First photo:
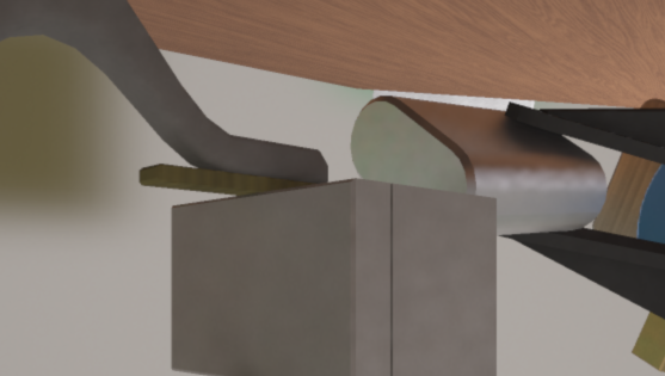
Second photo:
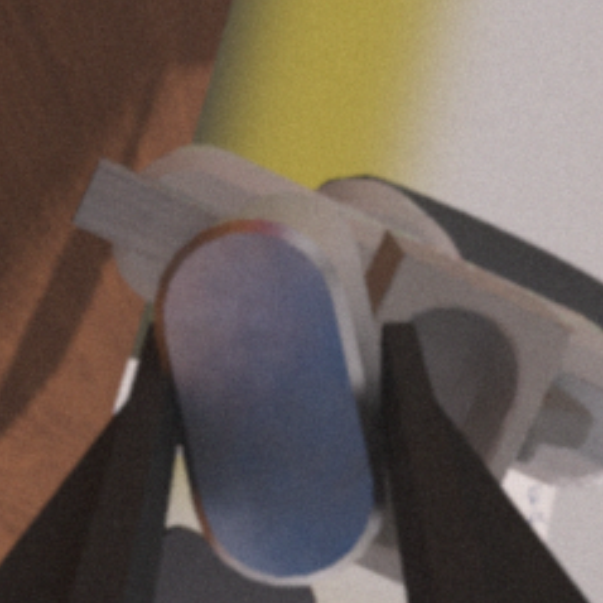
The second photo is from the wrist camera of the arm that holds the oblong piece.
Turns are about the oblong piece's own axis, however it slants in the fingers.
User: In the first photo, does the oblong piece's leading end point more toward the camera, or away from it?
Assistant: Toward

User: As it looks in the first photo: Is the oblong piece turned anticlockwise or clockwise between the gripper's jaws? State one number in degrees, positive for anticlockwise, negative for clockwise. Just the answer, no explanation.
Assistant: -13

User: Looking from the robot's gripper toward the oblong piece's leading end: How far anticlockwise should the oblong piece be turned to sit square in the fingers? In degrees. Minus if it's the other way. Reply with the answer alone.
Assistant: -13
